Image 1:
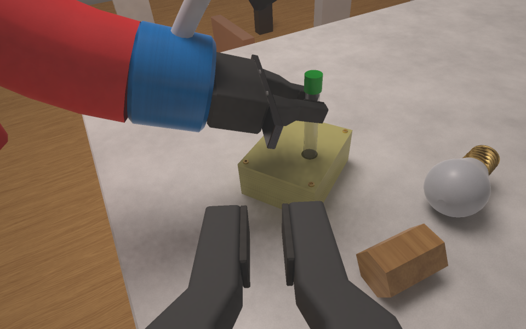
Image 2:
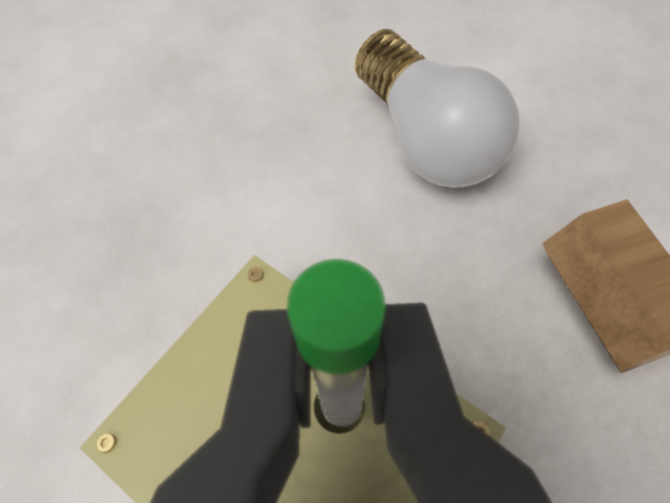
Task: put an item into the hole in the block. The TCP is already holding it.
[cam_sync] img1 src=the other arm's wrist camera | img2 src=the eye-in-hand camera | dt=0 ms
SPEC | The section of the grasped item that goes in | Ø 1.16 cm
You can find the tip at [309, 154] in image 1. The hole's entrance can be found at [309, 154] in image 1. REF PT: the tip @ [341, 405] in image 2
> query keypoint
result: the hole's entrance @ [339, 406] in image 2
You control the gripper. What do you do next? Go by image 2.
It's lined up and straight, so guide it straight in.
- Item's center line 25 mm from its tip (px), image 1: [310, 132]
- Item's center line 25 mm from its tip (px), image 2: [340, 386]
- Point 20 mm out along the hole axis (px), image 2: [338, 391]
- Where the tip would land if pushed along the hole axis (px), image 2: [341, 405]
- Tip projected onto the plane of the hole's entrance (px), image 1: [309, 154]
